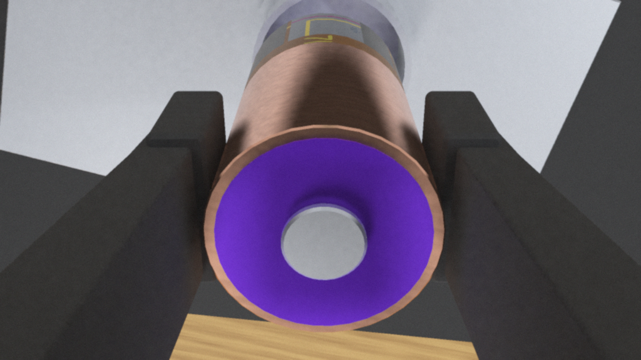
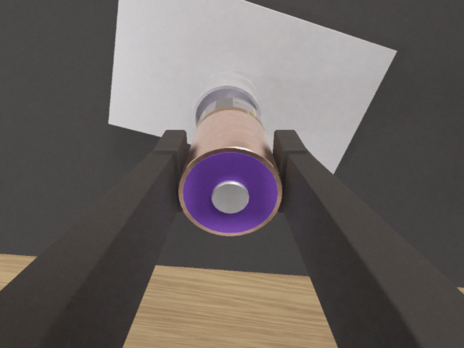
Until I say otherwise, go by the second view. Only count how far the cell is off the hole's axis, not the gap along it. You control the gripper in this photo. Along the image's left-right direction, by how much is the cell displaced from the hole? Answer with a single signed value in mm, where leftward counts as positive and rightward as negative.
-1.3 mm
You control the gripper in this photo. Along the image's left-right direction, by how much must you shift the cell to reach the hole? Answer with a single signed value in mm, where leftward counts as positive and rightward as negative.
+1.3 mm
